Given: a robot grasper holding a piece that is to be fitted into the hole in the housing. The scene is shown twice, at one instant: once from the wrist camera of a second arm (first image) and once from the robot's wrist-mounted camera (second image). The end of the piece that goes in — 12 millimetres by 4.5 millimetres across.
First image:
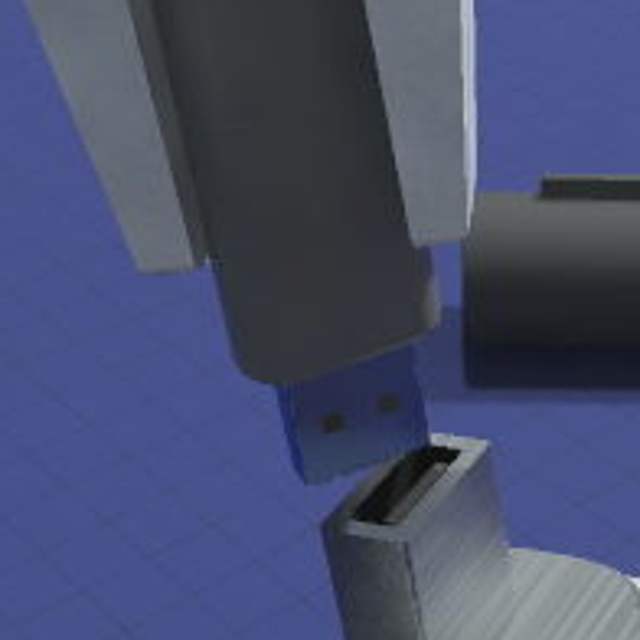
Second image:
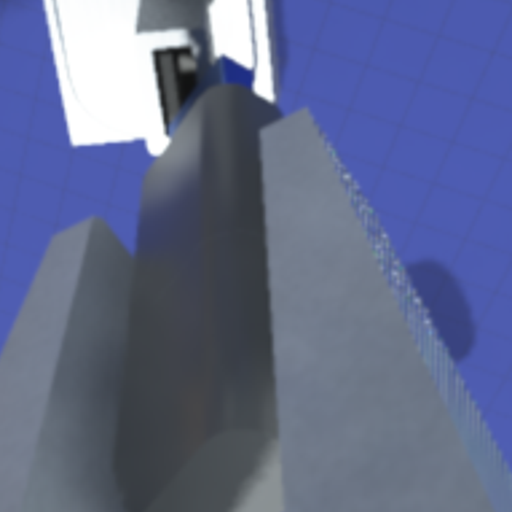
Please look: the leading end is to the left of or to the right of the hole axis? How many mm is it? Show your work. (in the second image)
Leading end at (210, 97), hole at (177, 92)
Gap along the axis ≈ 2.4 mm
Pushed straight in, it lands at (210, 88)
Its miss has a component of 32.8 px right
Scale that way ≈ 8.27 px/mm
Offset = 32.8 / 8.27 = 4.0 mm
So: Right, 4.0 mm

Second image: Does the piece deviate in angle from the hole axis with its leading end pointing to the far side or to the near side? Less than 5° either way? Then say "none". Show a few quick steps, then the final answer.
Leading end at (210, 97)
50 mm back along its center line: (218, 472)
If it were straight, that would be at (218, 470)
The difference has a component of 1.9 px to the far side
At about 10.76 px/mm, that's 1.9 / 10.76 = 0.2 mm
Its rear end leans asin(0.2 / 50) = 0° that way
So: none

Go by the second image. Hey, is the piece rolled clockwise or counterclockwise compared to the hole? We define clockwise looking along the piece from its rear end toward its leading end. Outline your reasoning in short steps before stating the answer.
Across its leading end, its midline runs from (194, 88) to (226, 106)
Matched to the hole, that would run from (191, 99) to (229, 95)
So it's rolled about 39° clockwise
So: Clockwise

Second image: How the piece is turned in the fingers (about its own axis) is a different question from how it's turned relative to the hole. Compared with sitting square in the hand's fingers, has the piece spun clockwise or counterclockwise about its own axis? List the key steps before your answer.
Across its leading end, its midline runs from (194, 88) to (226, 106)
Square in the fingers, that would run from (200, 83) to (220, 111)
So it's rolled about 27° counterclockwise
So: Counterclockwise

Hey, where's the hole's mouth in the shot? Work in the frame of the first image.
(406, 483)

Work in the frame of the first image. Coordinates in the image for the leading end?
(362, 456)

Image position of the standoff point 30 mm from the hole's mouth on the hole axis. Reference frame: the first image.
(346, 181)

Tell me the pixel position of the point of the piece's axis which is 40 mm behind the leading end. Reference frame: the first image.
(277, 41)

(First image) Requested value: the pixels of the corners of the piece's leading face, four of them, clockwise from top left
(292, 468), (414, 424), (433, 445), (308, 490)

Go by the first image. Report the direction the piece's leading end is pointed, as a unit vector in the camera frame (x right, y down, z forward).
[0.12, 0.89, 0.44]

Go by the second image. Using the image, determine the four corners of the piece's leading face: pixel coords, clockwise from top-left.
(221, 50), (254, 68), (200, 143), (168, 126)

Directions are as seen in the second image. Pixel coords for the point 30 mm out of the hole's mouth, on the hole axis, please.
(170, 256)

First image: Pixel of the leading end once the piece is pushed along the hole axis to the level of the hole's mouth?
(367, 478)
